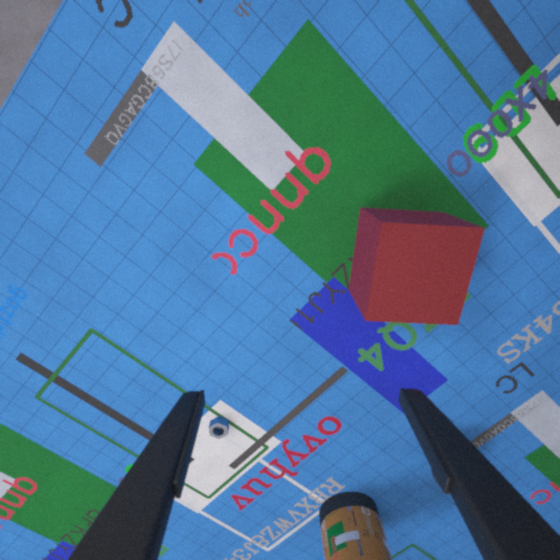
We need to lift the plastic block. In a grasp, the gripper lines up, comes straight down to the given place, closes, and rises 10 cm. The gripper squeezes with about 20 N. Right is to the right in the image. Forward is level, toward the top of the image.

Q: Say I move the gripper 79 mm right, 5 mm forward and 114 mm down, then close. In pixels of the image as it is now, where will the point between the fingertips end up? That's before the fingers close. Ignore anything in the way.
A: [409, 270]

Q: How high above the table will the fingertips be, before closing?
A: 31 mm

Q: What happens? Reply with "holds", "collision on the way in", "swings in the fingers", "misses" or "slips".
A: holds
